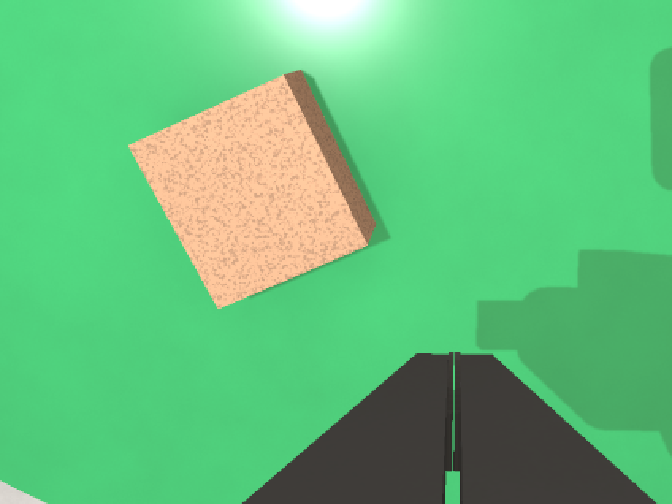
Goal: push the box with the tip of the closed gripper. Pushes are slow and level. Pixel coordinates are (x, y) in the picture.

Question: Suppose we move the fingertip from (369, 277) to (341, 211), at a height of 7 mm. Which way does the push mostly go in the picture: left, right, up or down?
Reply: up

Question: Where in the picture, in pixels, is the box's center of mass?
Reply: (260, 187)

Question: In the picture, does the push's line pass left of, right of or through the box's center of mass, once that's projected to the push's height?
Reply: Right of it

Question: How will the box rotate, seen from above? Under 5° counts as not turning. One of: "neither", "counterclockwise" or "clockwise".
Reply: counterclockwise
